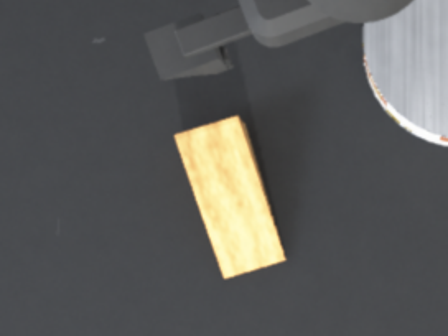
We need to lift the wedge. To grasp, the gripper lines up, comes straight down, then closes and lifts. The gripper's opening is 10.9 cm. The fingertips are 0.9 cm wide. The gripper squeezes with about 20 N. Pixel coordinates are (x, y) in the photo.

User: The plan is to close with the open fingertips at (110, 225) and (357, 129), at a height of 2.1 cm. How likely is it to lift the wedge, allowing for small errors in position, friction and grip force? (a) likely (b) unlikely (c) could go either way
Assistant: c
